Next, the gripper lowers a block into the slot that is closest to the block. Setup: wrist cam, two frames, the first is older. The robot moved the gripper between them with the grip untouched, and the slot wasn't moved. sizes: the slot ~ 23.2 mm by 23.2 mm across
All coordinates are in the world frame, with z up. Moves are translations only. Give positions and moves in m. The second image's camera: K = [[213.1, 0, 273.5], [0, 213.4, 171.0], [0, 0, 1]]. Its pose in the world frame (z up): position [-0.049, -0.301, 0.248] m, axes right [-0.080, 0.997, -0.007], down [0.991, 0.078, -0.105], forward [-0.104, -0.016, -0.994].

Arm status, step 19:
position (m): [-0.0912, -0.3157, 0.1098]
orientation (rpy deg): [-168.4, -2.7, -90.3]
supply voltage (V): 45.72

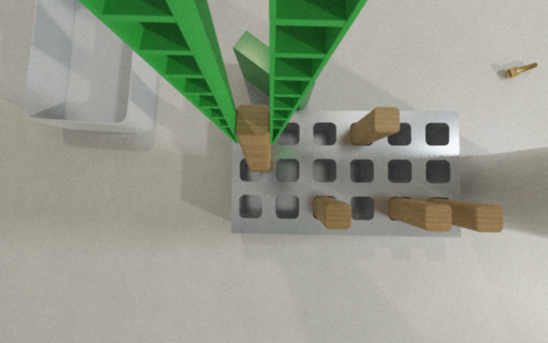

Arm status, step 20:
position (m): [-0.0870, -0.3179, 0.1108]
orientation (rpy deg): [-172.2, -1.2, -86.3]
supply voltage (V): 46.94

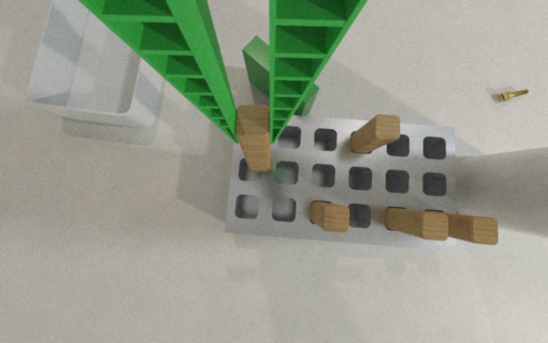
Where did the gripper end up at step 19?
[-0.0912, -0.3157, 0.1098]
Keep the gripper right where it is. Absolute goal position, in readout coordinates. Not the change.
[-0.0870, -0.3179, 0.1108]
